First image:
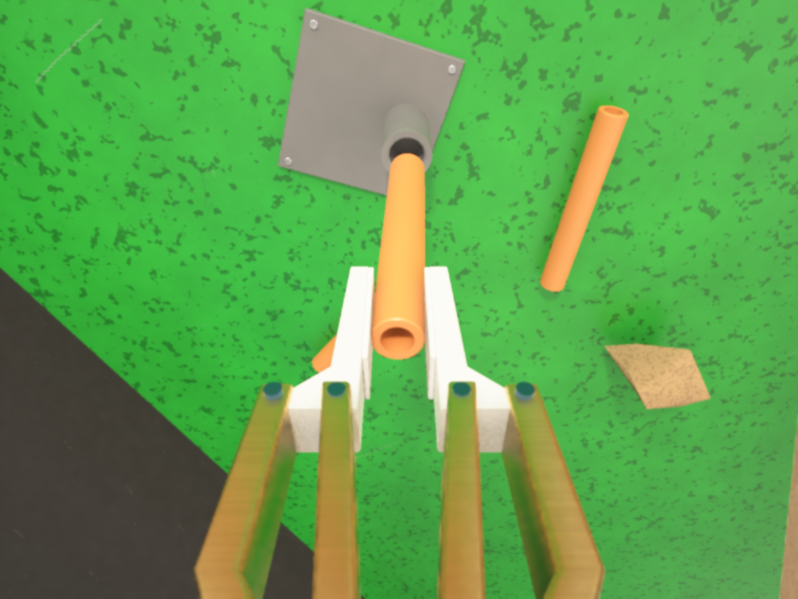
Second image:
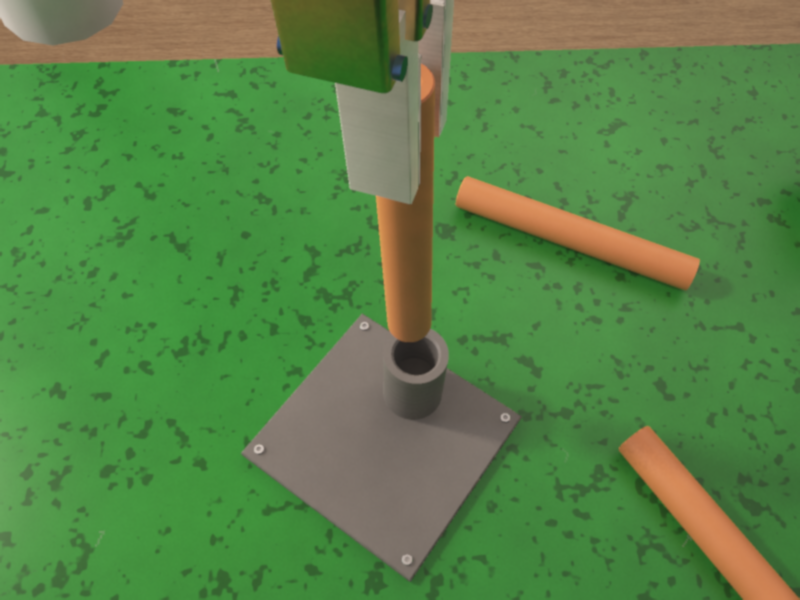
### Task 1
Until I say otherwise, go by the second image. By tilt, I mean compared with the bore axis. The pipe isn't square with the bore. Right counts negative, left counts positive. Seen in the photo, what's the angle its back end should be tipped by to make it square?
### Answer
-2.9°

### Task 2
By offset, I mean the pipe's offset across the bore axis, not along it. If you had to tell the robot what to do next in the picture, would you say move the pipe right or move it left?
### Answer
I'd say move it right.

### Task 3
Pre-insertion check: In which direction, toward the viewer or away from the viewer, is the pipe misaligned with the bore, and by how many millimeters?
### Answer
Away from the viewer, 0.9 mm

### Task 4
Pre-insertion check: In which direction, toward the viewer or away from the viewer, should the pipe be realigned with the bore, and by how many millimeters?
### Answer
Toward the viewer, 0.9 mm
